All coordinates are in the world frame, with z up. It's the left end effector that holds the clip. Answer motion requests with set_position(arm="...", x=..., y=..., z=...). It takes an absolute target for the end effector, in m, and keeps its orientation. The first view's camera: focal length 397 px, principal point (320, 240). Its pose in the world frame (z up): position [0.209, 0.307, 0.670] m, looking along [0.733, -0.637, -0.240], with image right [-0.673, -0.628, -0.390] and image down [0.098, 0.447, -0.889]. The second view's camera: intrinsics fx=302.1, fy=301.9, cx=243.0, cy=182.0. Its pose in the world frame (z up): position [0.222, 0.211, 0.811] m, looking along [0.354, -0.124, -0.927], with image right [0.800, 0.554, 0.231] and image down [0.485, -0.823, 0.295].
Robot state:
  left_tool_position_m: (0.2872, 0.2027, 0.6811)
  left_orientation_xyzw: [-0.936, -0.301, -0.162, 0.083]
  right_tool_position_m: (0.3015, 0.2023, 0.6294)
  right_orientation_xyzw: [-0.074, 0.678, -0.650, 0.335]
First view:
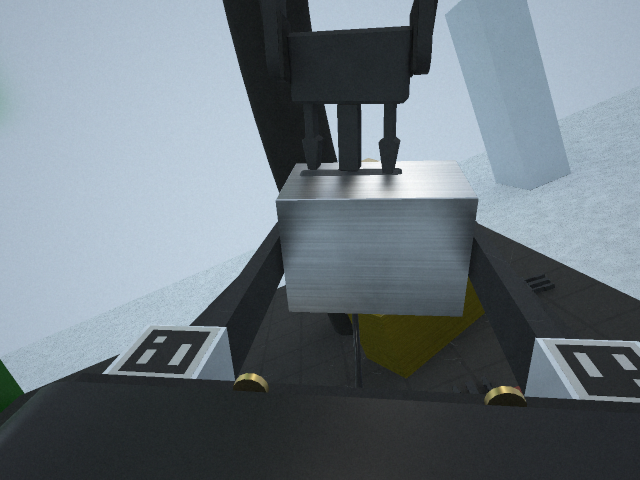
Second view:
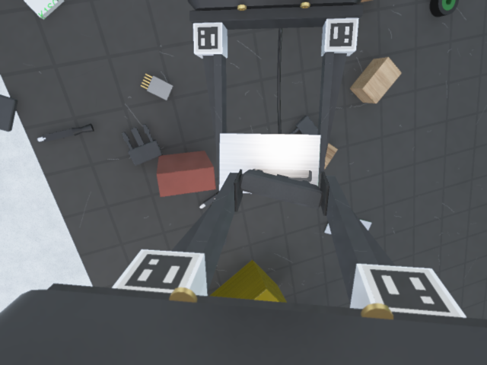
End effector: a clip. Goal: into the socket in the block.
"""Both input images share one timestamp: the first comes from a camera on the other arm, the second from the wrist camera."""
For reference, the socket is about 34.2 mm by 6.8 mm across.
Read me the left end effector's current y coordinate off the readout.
0.2027 m
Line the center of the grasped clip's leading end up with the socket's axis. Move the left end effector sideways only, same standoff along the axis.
set_position(arm="left", x=0.2858, y=0.2047, z=0.6806)
